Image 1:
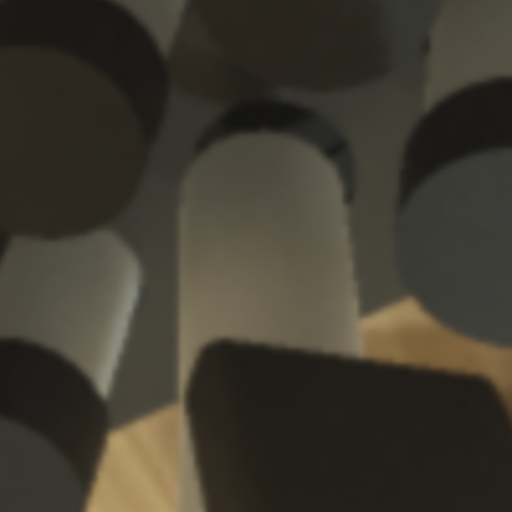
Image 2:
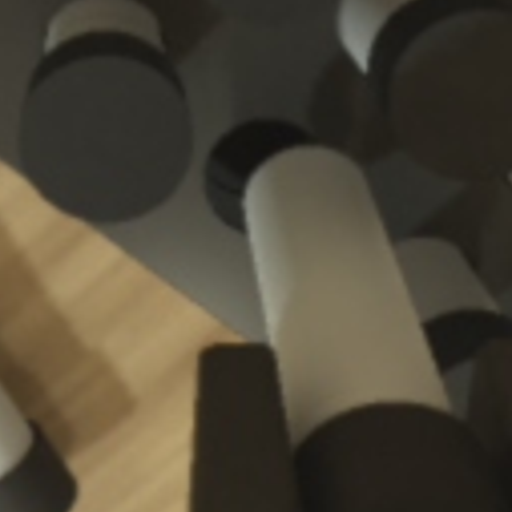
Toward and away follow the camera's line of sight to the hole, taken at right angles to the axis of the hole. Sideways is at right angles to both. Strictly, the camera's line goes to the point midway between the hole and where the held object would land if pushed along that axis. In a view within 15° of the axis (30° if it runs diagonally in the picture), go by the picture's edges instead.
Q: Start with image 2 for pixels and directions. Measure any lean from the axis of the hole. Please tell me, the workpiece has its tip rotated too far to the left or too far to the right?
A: Too far to the right.

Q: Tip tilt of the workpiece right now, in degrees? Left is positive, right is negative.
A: -3°

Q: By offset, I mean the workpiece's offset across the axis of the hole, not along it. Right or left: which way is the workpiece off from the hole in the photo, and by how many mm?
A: Right, 3.5 mm

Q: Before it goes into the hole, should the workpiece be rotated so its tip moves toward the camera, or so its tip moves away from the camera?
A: It should be rotated so its tip moves away from the camera.

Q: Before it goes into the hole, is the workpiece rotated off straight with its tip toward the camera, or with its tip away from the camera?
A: It's rotated with its tip toward the camera.
